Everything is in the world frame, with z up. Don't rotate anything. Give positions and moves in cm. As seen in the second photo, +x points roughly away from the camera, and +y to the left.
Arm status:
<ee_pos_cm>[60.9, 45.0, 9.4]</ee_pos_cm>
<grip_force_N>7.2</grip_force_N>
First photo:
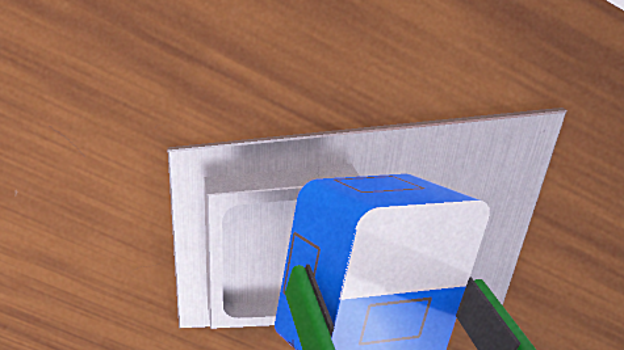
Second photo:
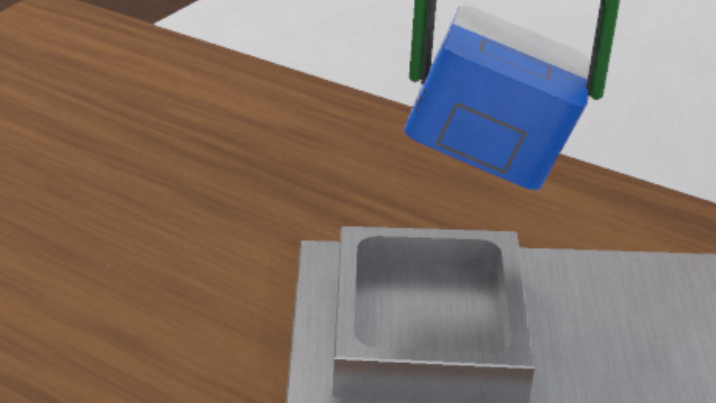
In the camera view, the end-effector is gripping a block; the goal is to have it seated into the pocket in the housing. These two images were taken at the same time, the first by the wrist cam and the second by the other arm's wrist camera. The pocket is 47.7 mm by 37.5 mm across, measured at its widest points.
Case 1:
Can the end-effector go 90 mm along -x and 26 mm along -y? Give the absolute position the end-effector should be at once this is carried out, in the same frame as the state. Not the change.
[51.9, 42.4, 9.4]
